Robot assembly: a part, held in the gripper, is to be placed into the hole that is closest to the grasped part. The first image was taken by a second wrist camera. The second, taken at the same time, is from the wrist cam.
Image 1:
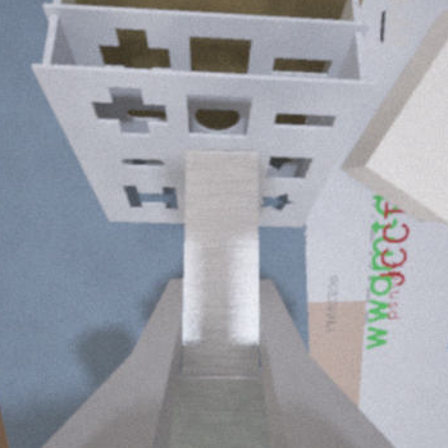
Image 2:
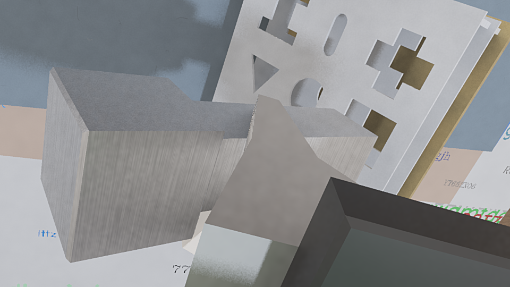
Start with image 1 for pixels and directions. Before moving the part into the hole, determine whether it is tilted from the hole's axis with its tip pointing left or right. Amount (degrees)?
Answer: Left, 1°

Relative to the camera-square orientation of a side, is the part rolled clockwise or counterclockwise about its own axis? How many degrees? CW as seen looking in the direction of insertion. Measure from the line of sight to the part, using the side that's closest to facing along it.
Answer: 0°

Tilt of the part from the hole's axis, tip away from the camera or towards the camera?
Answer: Towards

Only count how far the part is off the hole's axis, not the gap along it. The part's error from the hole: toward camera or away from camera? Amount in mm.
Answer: Toward camera, 6.2 mm.

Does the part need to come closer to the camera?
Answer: No.
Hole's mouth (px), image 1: x=218, y=117
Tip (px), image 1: x=222, y=163
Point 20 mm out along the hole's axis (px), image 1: x=217, y=156
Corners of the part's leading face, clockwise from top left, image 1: x=188, y=149, x=255, y=150, x=250, y=175, x=193, y=174
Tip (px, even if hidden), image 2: x=344, y=147
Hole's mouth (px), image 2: x=361, y=133
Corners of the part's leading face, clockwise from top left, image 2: x=335, y=111, x=377, y=137, x=353, y=185, x=316, y=157
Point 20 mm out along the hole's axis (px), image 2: x=342, y=136
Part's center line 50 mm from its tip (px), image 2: x=262, y=151
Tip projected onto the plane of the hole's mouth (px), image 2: x=369, y=142
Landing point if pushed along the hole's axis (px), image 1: x=222, y=108
